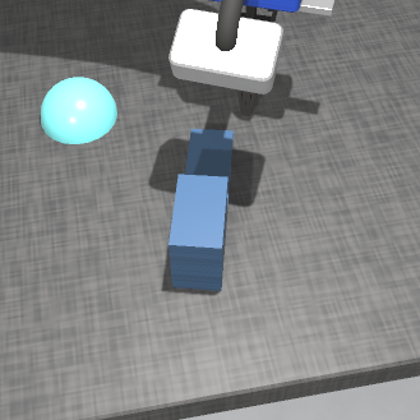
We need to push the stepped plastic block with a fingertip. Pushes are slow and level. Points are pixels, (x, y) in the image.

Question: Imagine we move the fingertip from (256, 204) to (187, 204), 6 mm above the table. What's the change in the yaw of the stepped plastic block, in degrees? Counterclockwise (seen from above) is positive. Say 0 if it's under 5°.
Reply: 32
